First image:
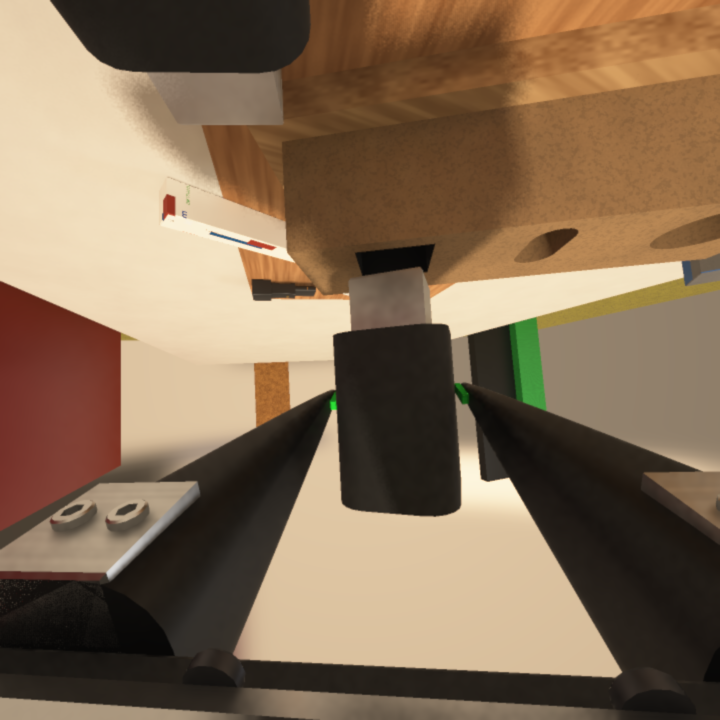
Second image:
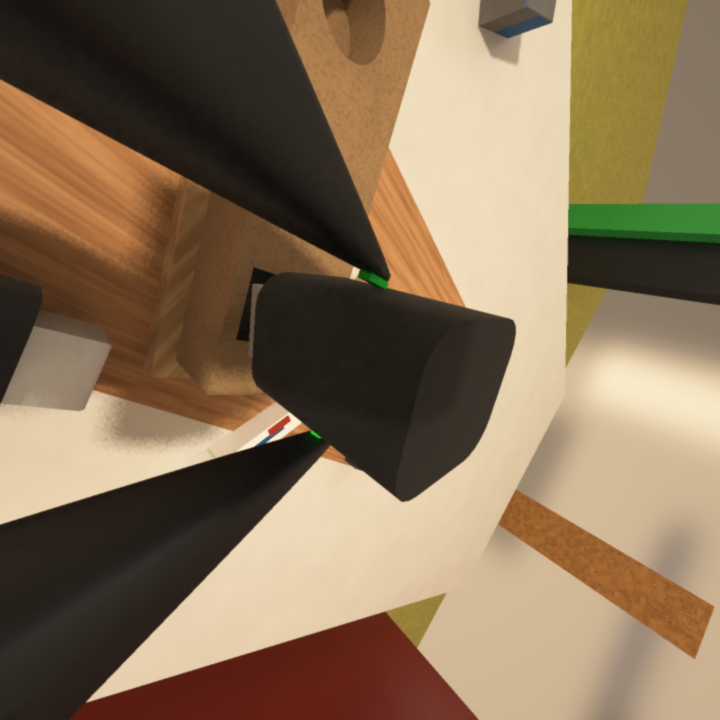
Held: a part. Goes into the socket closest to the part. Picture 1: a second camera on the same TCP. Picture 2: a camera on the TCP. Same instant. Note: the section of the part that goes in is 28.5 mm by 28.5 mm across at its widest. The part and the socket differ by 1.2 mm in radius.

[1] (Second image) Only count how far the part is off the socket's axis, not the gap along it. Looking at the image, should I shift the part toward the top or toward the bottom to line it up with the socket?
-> Shift it toward the top of the image.

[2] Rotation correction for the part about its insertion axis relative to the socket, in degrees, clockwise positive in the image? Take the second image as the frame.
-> +11

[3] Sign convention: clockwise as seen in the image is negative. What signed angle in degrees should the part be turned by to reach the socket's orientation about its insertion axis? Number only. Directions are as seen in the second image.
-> -11

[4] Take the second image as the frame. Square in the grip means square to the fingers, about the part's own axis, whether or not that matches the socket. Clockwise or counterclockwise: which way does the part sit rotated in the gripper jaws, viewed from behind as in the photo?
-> Counterclockwise

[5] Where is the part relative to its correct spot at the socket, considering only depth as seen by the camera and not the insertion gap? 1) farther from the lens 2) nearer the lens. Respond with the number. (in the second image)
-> 2

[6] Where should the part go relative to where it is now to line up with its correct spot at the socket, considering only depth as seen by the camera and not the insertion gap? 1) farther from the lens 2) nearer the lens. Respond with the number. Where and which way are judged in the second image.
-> 1
